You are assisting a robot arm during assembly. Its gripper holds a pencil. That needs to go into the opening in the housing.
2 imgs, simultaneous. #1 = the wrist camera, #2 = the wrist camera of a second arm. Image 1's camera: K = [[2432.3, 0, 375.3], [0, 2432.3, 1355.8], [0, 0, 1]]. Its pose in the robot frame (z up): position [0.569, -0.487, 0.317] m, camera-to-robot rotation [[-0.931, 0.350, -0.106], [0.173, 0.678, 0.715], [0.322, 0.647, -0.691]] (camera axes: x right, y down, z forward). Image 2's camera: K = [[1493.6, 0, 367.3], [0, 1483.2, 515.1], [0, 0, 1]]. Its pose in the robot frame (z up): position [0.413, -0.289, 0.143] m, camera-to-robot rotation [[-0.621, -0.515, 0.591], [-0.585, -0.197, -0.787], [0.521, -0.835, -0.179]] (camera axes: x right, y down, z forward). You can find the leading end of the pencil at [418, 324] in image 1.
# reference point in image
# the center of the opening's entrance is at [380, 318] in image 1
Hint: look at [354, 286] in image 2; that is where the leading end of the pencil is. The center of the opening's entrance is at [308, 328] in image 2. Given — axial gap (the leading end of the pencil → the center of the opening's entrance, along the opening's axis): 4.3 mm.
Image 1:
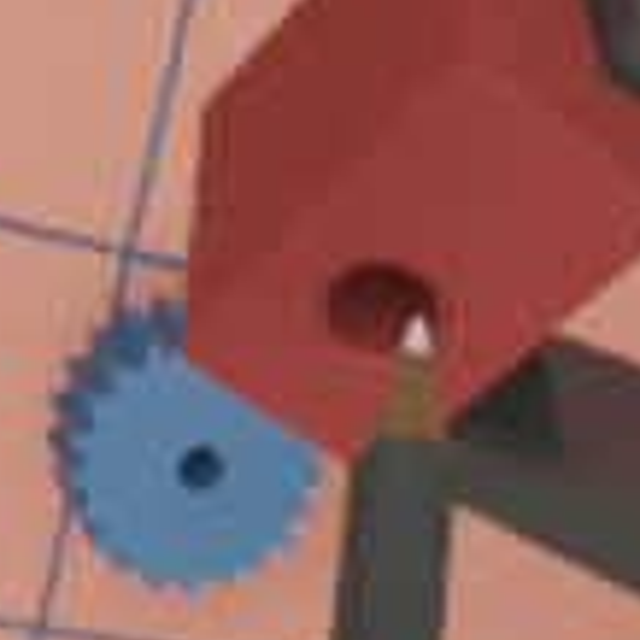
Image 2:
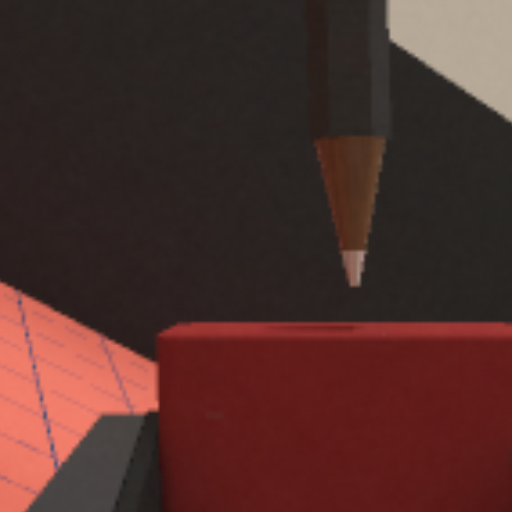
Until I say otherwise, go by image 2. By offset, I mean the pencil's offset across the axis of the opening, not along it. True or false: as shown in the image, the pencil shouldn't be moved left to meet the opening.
False

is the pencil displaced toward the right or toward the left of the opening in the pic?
toward the right

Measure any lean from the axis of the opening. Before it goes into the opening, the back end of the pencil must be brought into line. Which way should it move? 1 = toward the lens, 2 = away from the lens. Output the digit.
1

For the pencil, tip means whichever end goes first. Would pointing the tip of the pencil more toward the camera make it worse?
Yes

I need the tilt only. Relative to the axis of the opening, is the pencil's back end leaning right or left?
Left

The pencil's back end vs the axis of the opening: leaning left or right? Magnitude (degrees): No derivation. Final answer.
Left, 2°
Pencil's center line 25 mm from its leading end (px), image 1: [392, 577]
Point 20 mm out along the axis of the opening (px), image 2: [306, 131]
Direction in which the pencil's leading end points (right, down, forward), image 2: [0.03, 0.99, 0.15]
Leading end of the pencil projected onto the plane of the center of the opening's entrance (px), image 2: [354, 328]
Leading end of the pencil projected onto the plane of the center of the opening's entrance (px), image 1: [419, 283]
